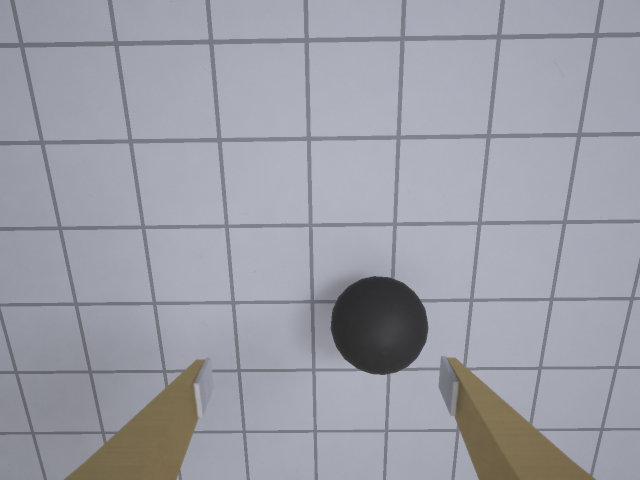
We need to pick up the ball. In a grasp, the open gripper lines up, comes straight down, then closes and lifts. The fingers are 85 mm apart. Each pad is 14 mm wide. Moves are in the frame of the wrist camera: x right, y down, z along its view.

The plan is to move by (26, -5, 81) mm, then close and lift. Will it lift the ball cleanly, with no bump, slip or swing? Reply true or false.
true

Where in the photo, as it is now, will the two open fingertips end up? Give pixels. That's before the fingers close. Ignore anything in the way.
(294, 317) and (443, 316)

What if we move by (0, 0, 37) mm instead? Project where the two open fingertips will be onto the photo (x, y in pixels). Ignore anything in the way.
(233, 346) and (415, 345)

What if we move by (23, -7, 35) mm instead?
(282, 334) and (467, 332)
